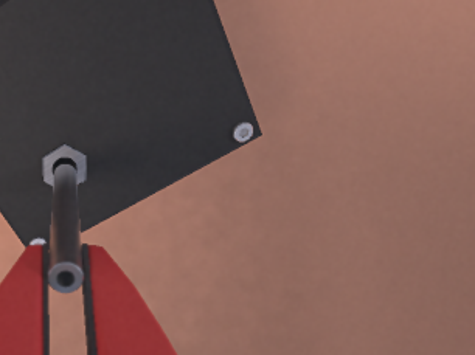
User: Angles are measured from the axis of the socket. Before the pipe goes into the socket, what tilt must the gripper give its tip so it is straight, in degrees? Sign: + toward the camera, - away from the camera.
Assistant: +3°
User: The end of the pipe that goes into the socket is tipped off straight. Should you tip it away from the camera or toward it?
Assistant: toward
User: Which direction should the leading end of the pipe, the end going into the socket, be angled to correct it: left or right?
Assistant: left
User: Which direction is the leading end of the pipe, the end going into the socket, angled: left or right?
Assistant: right
